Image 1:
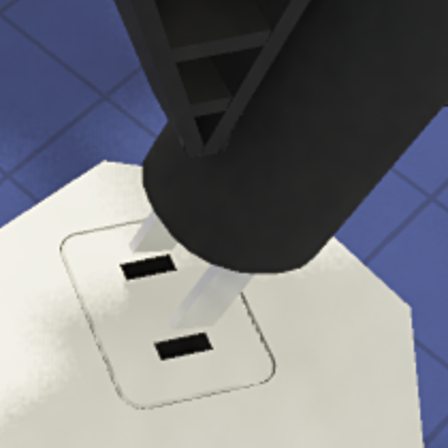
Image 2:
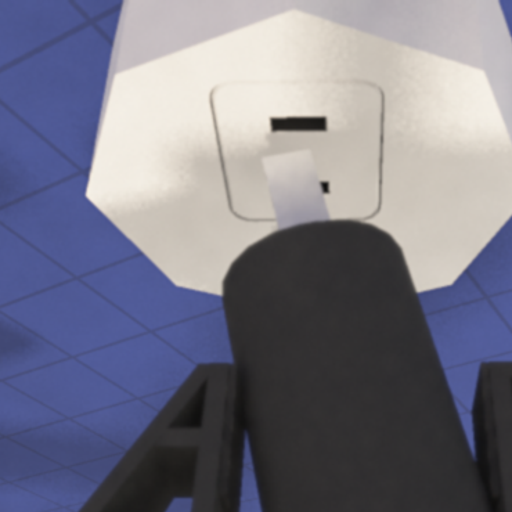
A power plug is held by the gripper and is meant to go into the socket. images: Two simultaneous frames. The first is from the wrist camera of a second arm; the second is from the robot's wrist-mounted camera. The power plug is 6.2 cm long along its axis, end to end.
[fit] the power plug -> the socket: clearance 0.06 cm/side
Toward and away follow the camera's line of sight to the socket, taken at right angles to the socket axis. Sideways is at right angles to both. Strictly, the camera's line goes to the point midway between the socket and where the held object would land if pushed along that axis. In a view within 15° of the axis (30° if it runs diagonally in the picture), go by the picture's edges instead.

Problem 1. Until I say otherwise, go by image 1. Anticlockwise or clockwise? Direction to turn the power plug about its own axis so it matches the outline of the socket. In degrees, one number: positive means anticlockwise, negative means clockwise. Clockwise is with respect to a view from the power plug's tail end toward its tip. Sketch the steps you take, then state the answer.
Across its tip, its midline runs from [146, 245] to [192, 329]
Matched to the socket, that would run from [147, 245] to [191, 329]
So it's rolled about 0°
Final answer: 0
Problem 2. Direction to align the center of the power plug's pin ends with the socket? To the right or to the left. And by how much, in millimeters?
right, 0.9 mm
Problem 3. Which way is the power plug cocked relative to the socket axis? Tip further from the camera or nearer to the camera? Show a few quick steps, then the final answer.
Tip at [169, 286]
30 mm back along its center line: [285, 128]
If it were straight, that would be at [245, 154]
The difference has a component of 45.7 px further from the camera
At about 6.78 px/mm, that's 45.7 / 6.78 = 6.7 mm
Its tail end leans asin(6.7 / 30) = 13° that way, so its tip points nearer to the camera
Final answer: nearer
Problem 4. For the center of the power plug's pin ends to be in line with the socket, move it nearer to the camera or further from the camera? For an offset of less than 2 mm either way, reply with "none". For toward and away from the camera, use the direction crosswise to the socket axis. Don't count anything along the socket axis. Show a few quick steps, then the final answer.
Image 1: tip at [169, 286], socket at [165, 306]
Image 2: tip at [289, 191], socket at [301, 157]
Let g be the gap along the axis, d the offset away from image 1's camera, and s the offset to the right in image 1
s ≈ -0.9 mm
In image 1 it looks 2.5 mm out along the axis: 0.56 g + 0.83 d = 2.5
In image 2 it looks 4.6 mm out along the axis: 0.74 g - 0.5 d + 0.45 s = 4.6
Solving: g = 6.0 mm, d = -1.1 mm
Final answer: none
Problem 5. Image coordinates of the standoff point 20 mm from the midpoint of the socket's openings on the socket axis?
[211, 227]
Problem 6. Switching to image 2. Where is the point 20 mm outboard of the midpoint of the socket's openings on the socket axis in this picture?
[296, 275]
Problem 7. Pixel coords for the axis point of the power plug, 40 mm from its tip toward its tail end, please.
[354, 439]
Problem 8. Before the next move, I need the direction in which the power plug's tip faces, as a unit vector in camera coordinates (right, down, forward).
[-0.21, -0.80, 0.56]
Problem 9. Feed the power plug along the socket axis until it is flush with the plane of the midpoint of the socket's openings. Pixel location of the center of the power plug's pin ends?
[291, 157]
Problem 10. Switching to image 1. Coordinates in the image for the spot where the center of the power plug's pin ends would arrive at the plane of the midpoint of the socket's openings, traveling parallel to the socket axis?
[156, 308]
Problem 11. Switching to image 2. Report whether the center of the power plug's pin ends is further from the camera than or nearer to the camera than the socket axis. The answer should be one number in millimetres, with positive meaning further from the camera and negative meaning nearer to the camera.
0.2
